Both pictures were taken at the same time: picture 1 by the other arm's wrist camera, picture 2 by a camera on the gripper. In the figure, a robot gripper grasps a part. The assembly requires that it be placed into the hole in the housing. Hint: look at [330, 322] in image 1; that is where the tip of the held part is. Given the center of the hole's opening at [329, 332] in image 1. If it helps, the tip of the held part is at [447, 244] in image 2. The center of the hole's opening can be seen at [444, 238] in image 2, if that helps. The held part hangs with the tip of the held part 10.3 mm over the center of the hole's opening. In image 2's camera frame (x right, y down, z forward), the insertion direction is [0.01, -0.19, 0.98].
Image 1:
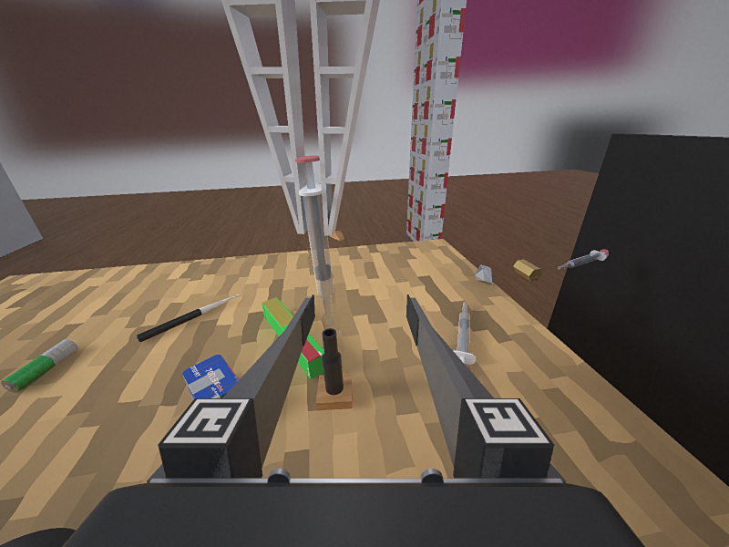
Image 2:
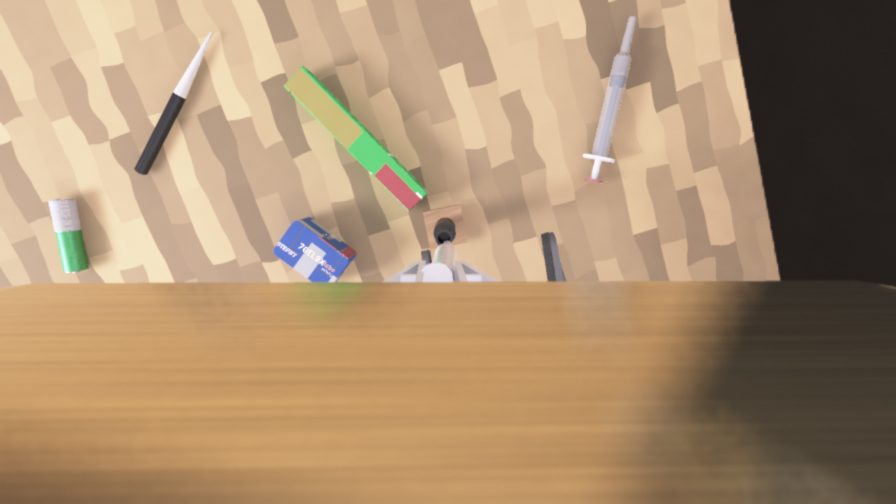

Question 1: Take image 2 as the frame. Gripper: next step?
Move the part 2.0 mm left and 2.0 mm up in the image. Then guide it straight in.

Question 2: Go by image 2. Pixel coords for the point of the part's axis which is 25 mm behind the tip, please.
[445, 254]

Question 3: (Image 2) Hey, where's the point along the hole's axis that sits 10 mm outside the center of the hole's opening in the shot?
[443, 241]

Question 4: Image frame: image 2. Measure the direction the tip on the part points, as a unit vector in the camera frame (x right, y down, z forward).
[0.03, -0.22, 0.97]

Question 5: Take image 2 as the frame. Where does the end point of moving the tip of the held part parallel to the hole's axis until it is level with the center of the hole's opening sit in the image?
[447, 241]

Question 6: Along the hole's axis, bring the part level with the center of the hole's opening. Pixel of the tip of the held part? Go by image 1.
[331, 335]

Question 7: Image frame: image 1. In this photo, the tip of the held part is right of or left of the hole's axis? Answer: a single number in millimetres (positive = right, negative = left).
1.3

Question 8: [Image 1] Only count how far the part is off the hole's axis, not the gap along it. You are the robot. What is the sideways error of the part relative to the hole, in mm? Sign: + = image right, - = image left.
+1.3 mm

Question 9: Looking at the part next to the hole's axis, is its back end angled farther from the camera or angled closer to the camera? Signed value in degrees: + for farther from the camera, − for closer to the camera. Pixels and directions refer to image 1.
-1.4
